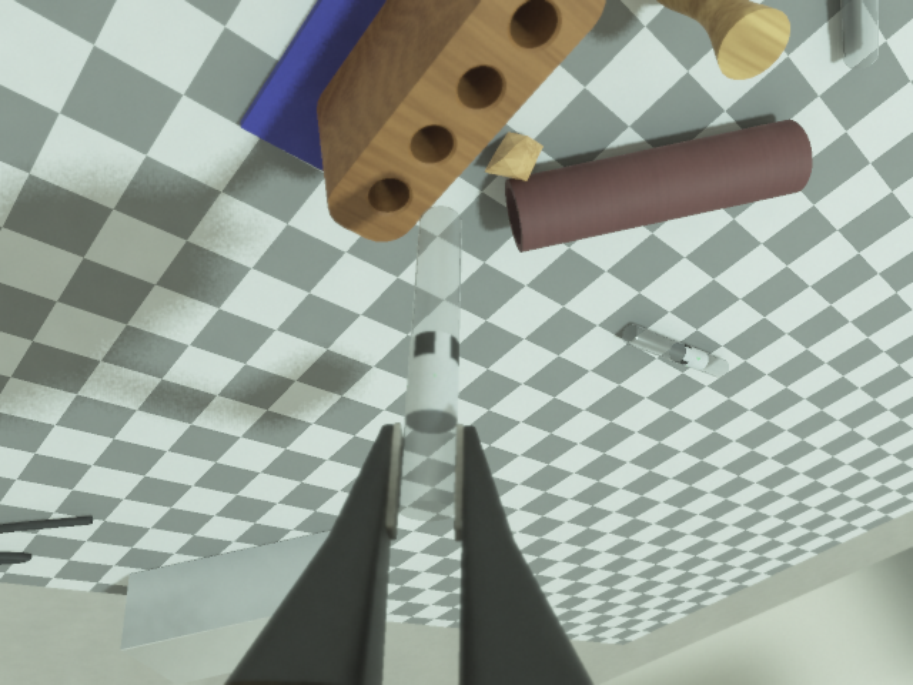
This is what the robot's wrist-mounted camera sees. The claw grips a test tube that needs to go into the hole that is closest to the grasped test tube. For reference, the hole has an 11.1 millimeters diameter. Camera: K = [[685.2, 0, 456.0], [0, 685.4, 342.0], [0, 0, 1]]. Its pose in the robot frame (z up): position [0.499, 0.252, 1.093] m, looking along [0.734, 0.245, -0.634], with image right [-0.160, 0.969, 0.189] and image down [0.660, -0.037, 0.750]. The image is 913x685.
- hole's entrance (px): [432, 146]
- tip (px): [441, 219]
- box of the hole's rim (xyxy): [410, 126, 454, 165]
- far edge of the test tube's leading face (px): [445, 232]
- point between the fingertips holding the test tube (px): [429, 431]
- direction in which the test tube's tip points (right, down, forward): [0.02, -0.83, 0.56]
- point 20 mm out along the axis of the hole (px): [446, 195]
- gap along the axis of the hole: 21 mm
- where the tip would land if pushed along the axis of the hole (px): [426, 166]
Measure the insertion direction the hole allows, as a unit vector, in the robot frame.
[0.00, 0.00, -1.00]
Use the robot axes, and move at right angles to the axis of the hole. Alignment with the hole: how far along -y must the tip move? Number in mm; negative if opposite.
-1
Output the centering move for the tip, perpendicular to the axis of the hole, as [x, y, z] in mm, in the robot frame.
[-5.9, 0.8, 0.0]
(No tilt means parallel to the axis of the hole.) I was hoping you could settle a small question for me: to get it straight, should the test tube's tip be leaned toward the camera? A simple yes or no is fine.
No
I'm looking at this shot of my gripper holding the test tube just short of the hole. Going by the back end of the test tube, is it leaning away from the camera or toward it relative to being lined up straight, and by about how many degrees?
Away from the camera, 4°
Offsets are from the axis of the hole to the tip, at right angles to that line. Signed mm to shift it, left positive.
-3 mm
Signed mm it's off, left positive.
3 mm
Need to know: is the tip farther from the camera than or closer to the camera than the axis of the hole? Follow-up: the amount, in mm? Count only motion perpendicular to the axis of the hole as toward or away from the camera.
farther, 5 mm
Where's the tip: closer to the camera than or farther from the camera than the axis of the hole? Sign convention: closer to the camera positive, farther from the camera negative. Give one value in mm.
-5
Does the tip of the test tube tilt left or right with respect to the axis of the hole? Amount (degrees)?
right, 13°
